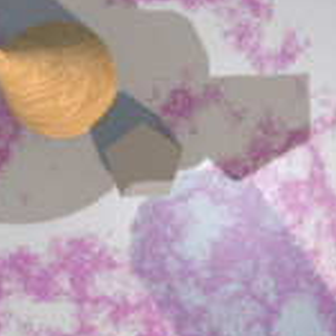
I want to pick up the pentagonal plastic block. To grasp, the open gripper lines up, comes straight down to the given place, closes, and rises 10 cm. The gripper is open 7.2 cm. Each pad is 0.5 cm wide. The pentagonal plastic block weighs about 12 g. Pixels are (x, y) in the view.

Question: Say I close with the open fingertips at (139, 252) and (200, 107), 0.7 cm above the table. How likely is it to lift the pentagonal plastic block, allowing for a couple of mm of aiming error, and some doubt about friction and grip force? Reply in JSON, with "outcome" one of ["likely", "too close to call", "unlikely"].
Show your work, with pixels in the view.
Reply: Way in: clear.
The fingers overlap it by 1.1 cm from their tips.
Width at the pads: 2.2 cm
Once gripped, the pads press on it about 20° from head-on.
Weight: about 12 g
Center of mass: (144, 161), 1.4 cm horizontally from the middle of where it's gripped
The pads can hold that.
Answer: {"outcome": "likely"}
